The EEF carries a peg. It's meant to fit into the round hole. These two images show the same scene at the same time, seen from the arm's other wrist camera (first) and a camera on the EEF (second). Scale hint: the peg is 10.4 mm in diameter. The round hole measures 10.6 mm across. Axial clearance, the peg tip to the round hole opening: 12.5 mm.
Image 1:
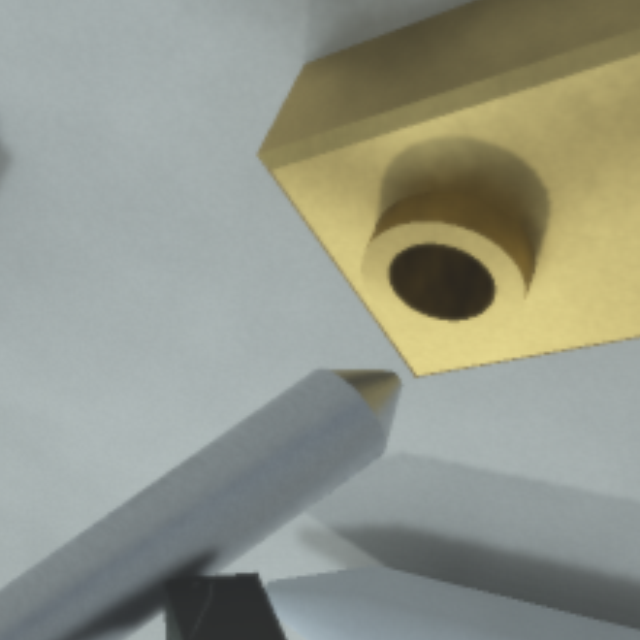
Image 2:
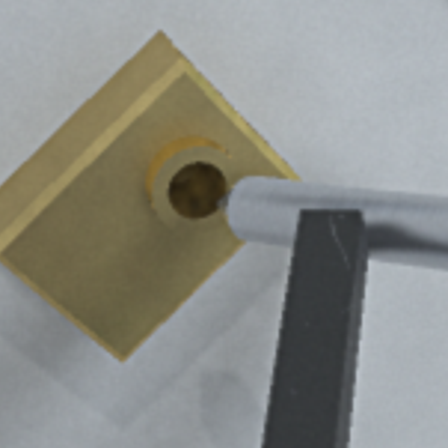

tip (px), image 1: [394, 379]
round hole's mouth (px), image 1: [441, 282]
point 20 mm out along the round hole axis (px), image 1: [390, 418]
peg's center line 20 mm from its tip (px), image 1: [239, 489]
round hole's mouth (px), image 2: [197, 190]
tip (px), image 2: [222, 204]
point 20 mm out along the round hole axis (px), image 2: [230, 239]
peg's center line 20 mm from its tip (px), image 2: [316, 217]
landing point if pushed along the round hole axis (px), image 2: [202, 176]
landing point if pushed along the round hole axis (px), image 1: [425, 296]
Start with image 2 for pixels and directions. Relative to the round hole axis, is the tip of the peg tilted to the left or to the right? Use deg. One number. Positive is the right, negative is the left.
-30
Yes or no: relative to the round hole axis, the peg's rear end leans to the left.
no
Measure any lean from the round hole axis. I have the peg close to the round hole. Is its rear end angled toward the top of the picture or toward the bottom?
Top
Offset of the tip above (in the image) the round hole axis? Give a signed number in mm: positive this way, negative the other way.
2.5
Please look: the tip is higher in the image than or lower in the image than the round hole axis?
higher
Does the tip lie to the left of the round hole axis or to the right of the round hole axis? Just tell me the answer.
right
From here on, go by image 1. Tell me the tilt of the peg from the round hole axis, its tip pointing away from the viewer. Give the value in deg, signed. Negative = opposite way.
-13
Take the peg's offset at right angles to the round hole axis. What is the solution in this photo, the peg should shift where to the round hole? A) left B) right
B
